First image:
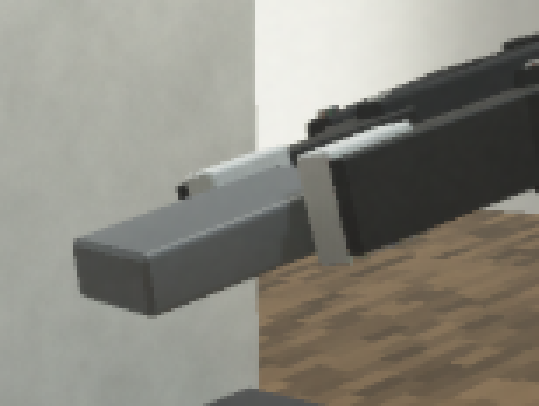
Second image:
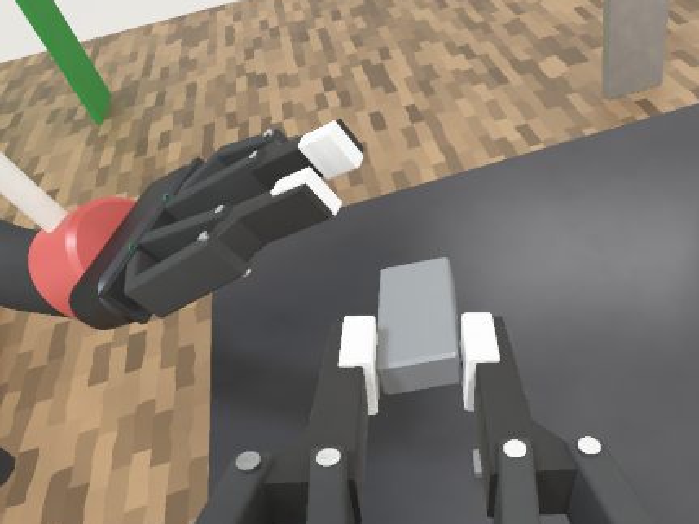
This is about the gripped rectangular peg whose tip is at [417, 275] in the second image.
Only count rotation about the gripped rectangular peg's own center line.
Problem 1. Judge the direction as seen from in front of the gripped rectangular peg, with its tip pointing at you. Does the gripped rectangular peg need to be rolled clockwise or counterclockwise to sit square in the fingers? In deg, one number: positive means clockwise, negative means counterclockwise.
-11

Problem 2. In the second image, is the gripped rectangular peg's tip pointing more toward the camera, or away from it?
away
